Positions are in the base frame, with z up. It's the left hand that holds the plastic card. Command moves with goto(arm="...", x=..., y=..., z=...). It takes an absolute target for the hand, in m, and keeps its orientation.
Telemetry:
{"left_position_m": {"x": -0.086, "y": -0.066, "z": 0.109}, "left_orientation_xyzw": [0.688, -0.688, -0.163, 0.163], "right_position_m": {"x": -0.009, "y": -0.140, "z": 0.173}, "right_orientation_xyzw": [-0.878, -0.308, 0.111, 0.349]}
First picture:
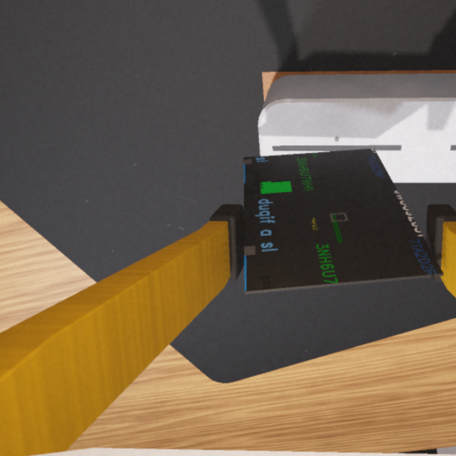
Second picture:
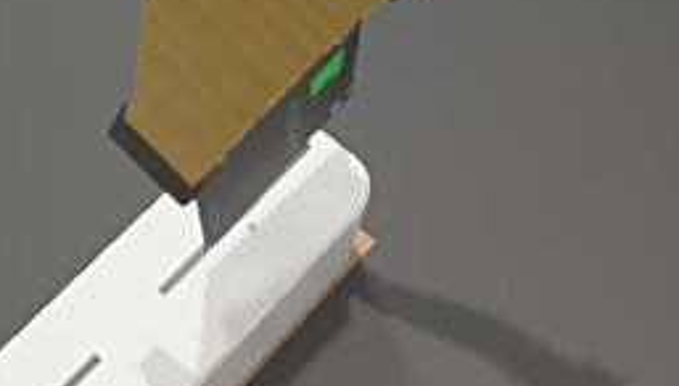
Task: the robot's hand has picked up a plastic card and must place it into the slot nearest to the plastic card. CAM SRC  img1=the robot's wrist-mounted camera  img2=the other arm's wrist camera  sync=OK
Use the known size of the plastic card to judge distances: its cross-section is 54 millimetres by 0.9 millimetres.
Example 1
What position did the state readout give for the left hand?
{"x": -0.086, "y": -0.066, "z": 0.109}

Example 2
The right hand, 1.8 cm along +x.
goto(arm="right", x=0.009, y=-0.140, z=0.173)

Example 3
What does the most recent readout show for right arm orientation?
[-0.878, -0.308, 0.111, 0.349]
